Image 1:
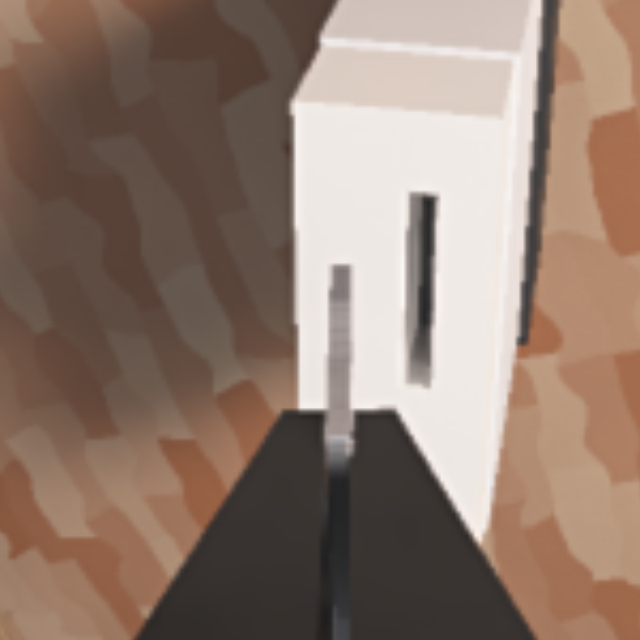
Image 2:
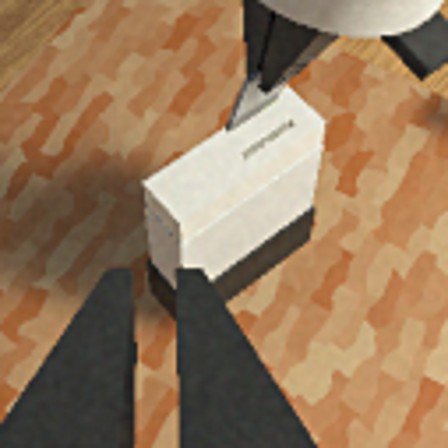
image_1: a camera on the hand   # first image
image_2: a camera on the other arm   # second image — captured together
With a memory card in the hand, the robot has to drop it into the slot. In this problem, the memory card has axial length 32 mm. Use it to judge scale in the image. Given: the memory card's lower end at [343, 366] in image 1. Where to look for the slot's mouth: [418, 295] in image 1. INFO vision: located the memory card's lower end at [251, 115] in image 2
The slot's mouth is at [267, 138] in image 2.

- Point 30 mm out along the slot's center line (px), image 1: [371, 470]
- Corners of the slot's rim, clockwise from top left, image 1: [406, 193], [436, 196], [428, 389], [401, 386]
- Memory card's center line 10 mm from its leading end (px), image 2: [257, 100]
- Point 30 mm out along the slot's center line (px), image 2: [272, 87]
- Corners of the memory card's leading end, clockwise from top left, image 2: [224, 129], [272, 97], [276, 101], [228, 133]
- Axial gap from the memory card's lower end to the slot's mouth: 10.3 mm
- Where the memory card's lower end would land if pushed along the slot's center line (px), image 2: [249, 131]
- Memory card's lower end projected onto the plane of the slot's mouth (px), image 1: [360, 313]
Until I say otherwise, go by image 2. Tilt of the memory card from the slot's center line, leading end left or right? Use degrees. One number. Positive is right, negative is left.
-11.2
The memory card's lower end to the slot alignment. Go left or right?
Right
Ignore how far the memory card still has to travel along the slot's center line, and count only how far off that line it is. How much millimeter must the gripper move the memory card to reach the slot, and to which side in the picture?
6.6 mm to the right
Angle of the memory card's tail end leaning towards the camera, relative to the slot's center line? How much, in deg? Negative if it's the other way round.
3.4
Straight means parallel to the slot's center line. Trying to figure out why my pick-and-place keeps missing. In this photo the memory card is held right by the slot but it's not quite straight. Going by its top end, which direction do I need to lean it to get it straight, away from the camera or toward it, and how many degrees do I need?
Away from the camera, 3.4°
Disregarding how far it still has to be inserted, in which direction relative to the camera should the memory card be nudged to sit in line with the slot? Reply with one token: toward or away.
toward
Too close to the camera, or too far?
Too far.
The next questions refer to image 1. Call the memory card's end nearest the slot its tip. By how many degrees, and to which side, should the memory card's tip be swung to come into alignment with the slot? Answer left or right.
8.7 degrees, right
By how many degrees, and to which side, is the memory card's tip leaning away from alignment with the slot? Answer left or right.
8.7 degrees, left
